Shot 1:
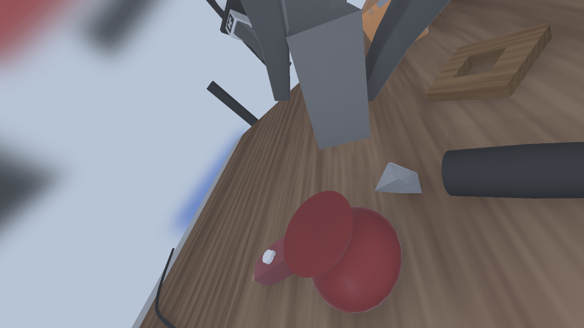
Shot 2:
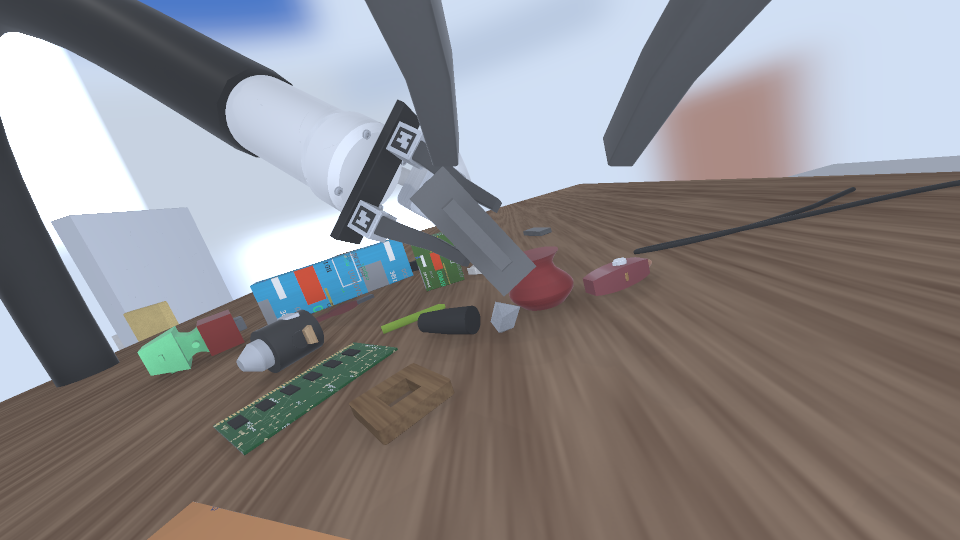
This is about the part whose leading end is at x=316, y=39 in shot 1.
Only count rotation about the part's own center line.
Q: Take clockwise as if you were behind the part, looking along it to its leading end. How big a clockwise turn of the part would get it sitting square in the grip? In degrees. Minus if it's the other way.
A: 18
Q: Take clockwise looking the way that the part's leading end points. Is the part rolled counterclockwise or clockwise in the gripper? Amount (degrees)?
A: Counterclockwise, 18°
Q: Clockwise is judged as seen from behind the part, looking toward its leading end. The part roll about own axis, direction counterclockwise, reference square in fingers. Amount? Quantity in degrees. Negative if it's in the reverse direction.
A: 18
